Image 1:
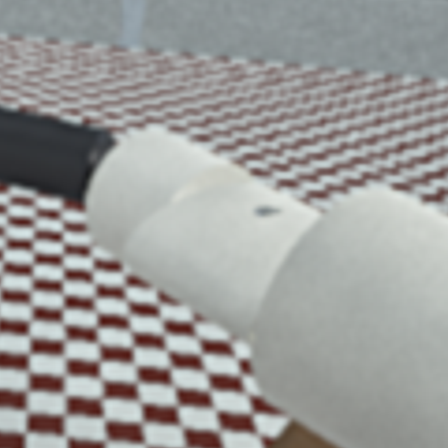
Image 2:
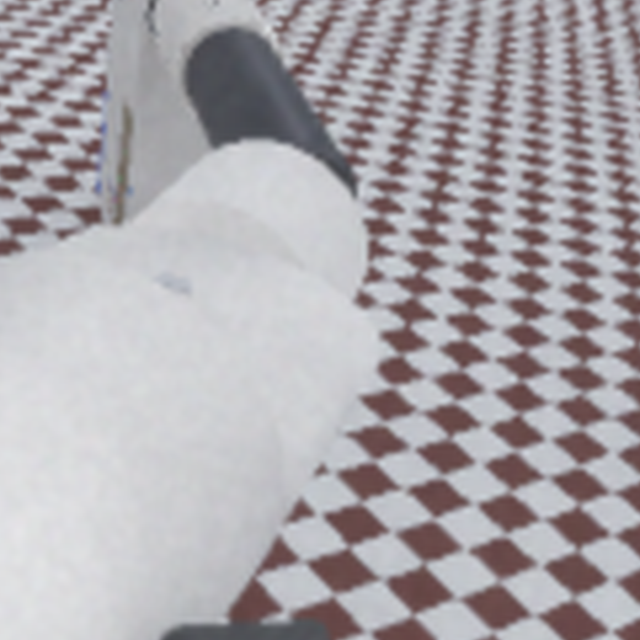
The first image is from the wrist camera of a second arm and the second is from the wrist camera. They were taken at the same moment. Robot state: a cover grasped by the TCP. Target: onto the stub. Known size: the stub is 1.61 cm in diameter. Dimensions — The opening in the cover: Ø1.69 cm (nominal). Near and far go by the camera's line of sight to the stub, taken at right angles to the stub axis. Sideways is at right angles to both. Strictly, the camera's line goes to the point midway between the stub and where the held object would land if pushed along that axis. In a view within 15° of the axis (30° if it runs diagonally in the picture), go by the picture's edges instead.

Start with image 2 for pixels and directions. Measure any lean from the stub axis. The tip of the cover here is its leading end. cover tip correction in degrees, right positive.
-27
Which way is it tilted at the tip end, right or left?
right
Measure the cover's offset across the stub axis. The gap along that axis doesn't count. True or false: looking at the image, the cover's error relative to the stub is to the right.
False
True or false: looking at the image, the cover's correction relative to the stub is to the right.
True
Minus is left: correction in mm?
6 mm
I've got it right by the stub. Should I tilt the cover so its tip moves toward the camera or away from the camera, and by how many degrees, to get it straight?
Tip toward the camera, 18°
